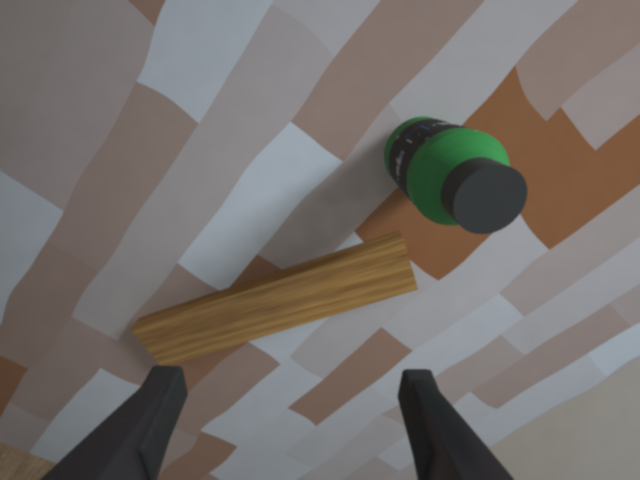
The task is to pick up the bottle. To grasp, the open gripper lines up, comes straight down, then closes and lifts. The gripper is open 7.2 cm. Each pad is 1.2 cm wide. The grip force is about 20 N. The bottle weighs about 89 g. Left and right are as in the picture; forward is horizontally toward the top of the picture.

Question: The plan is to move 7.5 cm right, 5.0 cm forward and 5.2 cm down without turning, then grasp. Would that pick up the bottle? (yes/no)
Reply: yes

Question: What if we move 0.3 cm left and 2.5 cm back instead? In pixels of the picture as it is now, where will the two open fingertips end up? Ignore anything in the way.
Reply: (189, 428) and (384, 429)

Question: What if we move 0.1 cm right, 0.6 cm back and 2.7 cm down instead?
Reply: (214, 337) and (384, 339)

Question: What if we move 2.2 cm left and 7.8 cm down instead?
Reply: (195, 264) and (326, 267)
